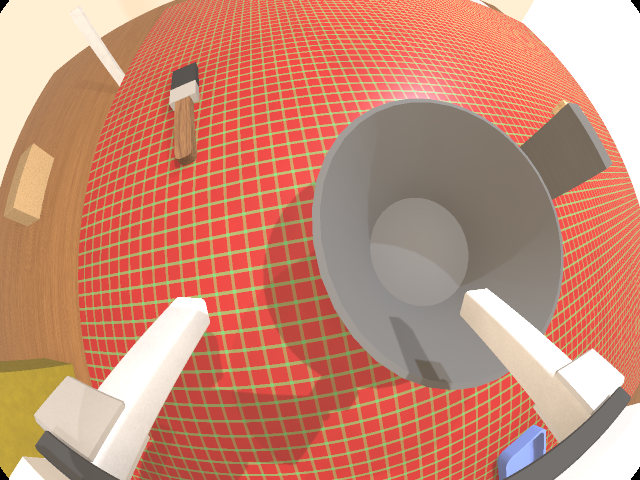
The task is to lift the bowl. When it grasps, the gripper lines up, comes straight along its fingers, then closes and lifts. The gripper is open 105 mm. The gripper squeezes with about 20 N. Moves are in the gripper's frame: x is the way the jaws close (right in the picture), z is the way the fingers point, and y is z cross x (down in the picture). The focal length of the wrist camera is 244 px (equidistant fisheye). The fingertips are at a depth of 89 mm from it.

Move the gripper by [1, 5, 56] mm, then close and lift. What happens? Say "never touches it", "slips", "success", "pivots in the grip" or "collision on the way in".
pivots in the grip
